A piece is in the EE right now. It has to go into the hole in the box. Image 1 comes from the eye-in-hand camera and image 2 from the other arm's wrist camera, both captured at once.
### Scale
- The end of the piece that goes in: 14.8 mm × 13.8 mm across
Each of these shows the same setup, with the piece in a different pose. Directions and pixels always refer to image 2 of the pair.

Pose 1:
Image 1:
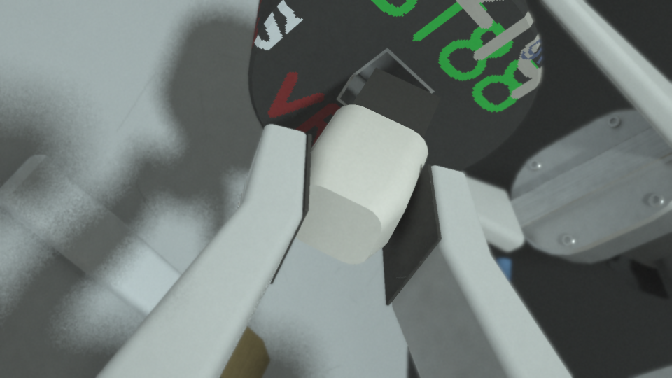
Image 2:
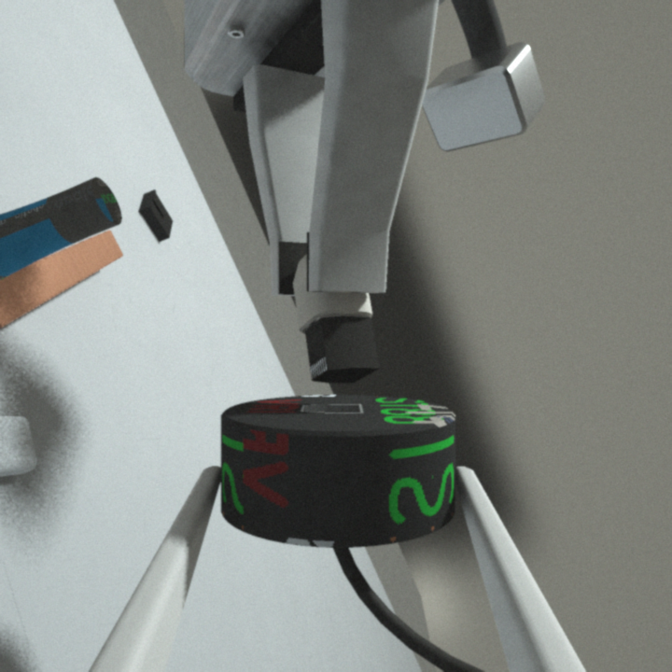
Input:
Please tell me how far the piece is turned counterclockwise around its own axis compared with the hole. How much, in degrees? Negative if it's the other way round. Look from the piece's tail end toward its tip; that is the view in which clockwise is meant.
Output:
+30.2
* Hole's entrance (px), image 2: [332, 408]
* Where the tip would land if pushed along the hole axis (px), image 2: [343, 408]

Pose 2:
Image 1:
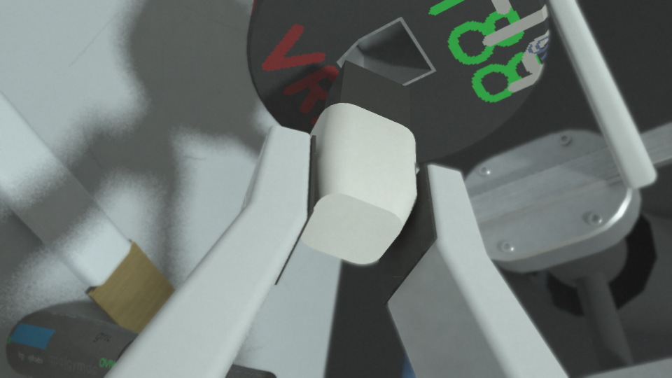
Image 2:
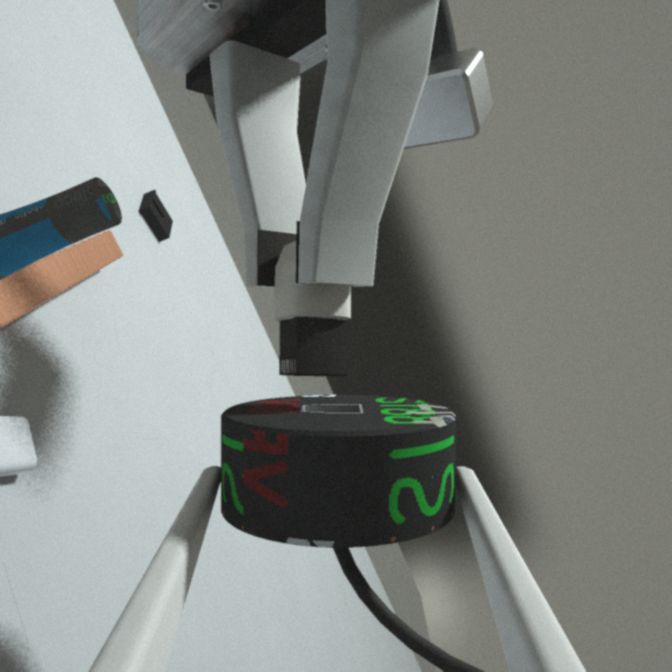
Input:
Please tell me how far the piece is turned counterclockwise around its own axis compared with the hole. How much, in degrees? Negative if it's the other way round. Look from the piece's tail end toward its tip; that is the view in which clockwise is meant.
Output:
+33.2
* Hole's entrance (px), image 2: [332, 408]
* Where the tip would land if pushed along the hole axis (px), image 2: [311, 408]
